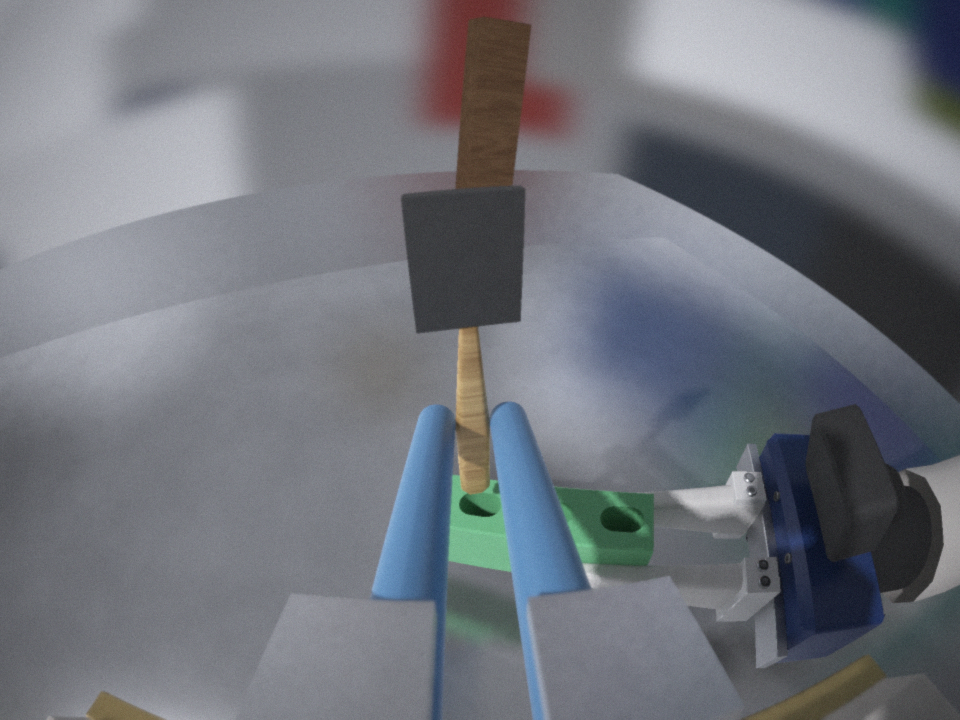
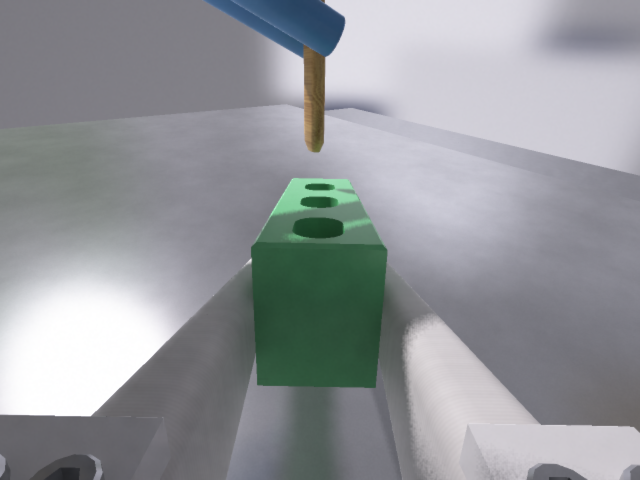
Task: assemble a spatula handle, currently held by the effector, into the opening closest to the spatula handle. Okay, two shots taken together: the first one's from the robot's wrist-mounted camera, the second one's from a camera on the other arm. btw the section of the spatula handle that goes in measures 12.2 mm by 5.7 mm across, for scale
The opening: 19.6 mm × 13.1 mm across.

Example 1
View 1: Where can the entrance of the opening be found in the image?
(479, 504)

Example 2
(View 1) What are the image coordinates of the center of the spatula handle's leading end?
(475, 490)

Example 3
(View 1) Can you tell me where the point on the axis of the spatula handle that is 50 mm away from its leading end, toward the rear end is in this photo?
(472, 408)

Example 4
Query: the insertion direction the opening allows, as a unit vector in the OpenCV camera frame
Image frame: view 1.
[0.14, 0.79, 0.59]

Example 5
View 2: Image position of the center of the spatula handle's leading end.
(313, 150)

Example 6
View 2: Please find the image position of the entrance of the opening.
(319, 186)

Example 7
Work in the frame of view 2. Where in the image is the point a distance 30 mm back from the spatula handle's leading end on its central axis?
(314, 71)

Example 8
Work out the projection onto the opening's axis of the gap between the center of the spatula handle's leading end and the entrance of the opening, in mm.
15.3 mm

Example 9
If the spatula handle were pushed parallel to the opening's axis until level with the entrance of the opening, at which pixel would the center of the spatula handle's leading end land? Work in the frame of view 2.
(313, 187)

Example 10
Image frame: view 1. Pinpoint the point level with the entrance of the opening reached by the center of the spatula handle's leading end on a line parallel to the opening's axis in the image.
(480, 509)

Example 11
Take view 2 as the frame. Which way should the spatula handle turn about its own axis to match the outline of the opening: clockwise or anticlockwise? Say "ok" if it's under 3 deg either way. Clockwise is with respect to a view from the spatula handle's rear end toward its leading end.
Clockwise

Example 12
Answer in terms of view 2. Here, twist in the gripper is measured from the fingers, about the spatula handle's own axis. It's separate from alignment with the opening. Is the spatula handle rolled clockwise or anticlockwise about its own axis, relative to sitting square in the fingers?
Anticlockwise

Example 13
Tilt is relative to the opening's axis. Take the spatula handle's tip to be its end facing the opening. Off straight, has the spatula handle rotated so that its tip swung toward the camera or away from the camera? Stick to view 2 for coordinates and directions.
Away from the camera

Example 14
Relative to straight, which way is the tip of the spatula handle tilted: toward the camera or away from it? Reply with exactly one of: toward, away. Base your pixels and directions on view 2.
away

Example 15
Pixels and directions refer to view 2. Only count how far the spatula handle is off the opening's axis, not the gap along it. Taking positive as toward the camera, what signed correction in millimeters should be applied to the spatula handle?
-1.0 mm

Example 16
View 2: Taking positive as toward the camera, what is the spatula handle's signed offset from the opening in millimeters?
+1.0 mm
